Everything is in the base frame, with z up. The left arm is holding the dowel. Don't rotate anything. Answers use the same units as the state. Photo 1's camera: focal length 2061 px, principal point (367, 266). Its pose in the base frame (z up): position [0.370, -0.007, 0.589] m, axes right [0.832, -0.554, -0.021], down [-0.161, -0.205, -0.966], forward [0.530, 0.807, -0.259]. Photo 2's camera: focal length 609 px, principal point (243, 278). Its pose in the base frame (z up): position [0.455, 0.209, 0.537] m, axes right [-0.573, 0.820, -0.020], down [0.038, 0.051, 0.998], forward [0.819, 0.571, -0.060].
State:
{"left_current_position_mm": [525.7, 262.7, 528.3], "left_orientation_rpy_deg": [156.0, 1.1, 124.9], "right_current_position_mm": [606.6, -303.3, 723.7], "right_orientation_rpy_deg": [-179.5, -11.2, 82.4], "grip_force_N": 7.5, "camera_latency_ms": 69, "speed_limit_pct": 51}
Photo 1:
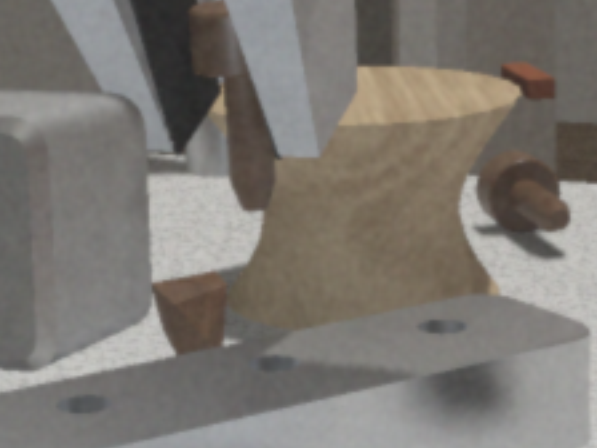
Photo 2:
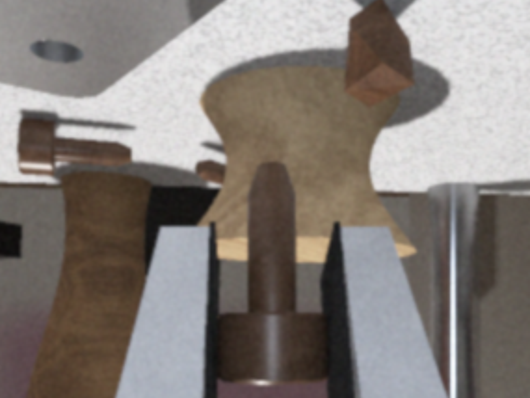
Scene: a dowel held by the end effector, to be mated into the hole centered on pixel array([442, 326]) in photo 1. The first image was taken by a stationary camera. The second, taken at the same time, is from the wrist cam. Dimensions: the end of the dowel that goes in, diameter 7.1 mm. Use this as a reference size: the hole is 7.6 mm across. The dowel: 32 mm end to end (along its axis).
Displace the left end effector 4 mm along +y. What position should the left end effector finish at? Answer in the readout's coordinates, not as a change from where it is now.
[525.7, 266.7, 528.3]
